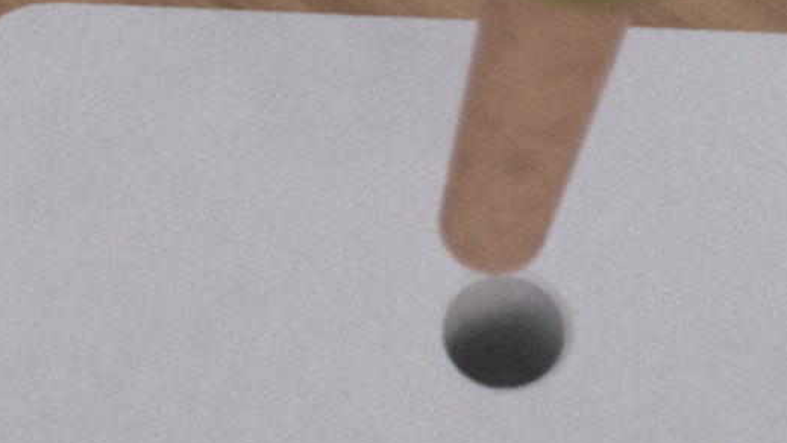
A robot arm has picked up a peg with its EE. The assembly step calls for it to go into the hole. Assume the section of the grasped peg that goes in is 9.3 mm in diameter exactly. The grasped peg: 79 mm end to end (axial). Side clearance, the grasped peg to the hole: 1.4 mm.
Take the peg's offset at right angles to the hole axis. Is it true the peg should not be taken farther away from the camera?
No
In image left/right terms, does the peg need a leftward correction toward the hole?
No
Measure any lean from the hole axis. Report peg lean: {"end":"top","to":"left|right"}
{"end":"top","to":"right"}
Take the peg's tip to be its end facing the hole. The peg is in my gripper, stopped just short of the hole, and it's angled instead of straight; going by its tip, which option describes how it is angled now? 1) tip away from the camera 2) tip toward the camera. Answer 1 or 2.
1
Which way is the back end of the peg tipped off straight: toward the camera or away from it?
The back end is tipped toward the camera.
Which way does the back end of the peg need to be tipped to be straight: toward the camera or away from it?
The back end needs to be tipped away from the camera.
